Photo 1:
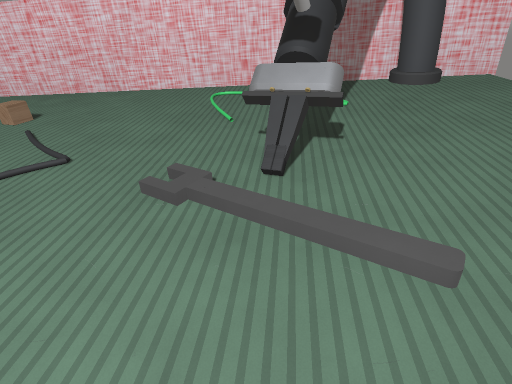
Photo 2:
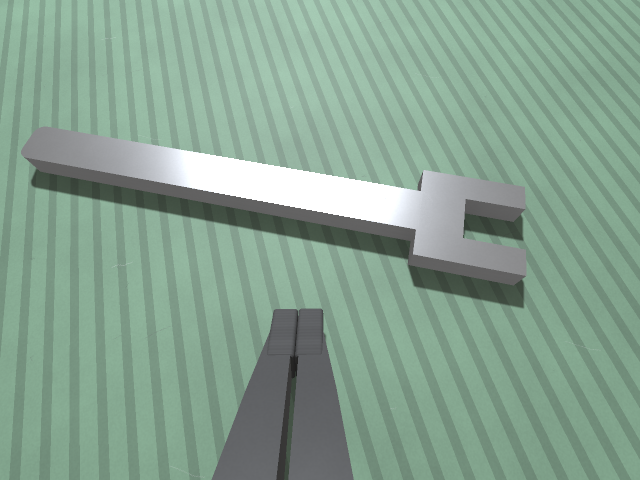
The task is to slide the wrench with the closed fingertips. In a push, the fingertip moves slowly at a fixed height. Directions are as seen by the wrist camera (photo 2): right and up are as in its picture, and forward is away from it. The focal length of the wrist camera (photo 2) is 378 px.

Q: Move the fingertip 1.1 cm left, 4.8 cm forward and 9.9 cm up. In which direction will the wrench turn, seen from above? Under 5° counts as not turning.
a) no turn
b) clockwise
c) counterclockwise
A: c
